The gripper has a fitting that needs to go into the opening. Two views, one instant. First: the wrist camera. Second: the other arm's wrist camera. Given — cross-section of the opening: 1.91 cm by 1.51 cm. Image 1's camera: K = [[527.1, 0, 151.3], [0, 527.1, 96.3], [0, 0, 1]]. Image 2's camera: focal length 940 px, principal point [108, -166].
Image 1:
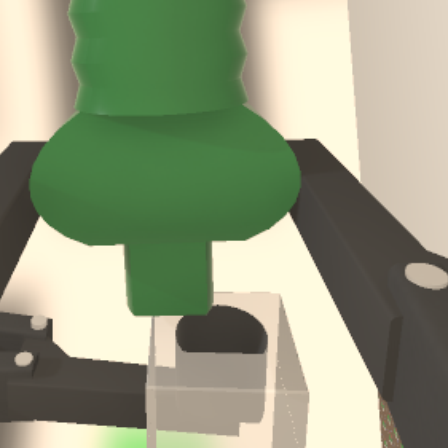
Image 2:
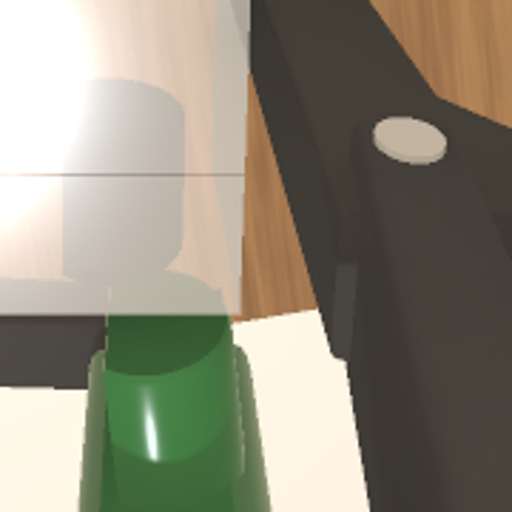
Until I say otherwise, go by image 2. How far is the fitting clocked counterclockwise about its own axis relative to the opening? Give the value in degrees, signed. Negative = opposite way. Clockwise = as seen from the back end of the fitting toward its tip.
2
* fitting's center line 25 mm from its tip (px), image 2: [171, 499]
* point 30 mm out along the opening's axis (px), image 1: [224, 202]
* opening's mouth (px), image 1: [221, 333]
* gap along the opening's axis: 3.6 mm
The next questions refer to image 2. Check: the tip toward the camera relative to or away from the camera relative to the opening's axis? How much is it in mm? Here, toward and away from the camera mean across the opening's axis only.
toward, 10.6 mm
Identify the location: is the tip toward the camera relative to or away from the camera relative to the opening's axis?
toward
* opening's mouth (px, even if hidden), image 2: [108, 234]
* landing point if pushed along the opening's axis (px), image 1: [170, 317]
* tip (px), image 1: [170, 302]
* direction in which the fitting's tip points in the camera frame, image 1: [0.05, 0.99, 0.14]
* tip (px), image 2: [150, 318]
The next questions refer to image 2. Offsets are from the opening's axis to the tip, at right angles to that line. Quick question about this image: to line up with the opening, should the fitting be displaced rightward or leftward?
It should be displaced leftward.
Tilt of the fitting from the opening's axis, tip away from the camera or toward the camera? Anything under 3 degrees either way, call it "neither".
neither
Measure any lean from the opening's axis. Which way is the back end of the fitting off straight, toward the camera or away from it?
Toward the camera, by 2°.
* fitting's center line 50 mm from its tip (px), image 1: [159, 73]
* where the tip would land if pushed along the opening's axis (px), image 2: [151, 292]
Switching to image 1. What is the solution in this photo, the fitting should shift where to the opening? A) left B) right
B
